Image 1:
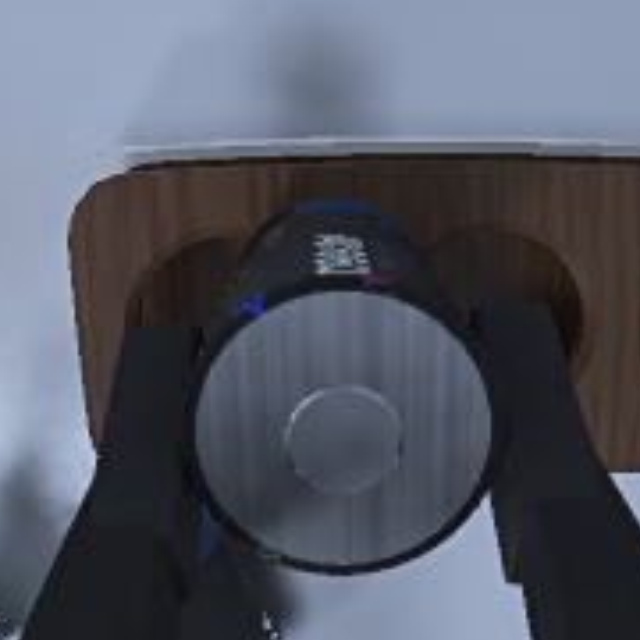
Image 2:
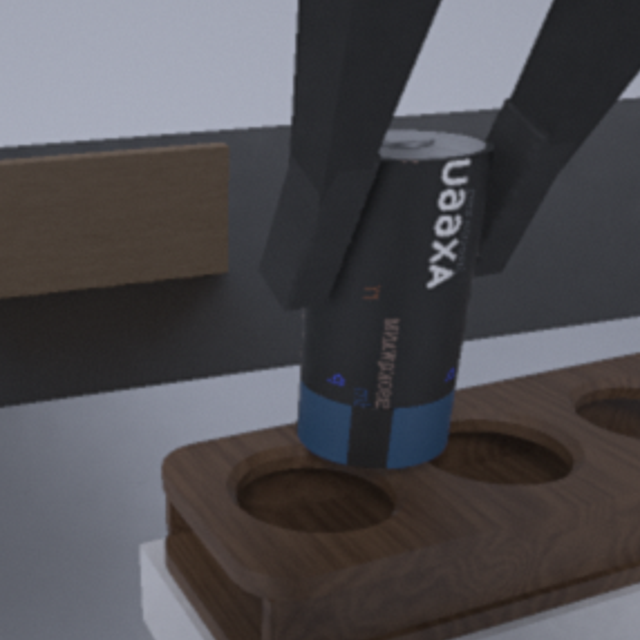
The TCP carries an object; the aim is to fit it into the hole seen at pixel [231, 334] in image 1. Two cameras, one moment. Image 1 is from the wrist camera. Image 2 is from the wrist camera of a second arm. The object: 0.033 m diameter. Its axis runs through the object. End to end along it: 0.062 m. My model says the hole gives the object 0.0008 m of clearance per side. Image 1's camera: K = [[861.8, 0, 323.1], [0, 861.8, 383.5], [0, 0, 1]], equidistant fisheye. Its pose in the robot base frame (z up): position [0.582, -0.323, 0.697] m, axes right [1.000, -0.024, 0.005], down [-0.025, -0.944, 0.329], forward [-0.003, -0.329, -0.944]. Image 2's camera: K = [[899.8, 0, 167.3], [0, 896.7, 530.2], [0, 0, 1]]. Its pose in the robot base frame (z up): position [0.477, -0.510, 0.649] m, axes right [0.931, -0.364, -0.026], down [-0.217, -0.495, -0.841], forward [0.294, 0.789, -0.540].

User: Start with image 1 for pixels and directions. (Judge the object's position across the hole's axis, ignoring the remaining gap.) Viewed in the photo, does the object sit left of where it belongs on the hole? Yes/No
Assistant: No
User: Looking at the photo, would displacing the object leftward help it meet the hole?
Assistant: Yes
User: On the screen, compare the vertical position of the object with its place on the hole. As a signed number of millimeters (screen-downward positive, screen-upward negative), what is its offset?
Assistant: -8.0 mm
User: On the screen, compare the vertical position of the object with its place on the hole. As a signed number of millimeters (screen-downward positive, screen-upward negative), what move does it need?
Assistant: +8.0 mm
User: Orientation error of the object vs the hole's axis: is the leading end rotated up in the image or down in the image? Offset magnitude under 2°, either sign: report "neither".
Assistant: neither
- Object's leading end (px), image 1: [331, 295]
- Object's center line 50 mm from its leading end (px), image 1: [340, 398]
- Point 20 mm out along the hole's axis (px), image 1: [218, 370]
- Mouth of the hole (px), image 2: [316, 484]
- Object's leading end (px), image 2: [370, 434]
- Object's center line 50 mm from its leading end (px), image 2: [396, 203]
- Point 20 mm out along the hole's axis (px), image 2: [322, 399]
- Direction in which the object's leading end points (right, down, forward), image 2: [0.02, 0.84, 0.54]
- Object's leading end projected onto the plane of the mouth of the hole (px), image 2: [368, 454]
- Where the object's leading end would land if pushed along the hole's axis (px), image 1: [331, 289]
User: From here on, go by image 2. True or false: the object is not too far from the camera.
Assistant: False
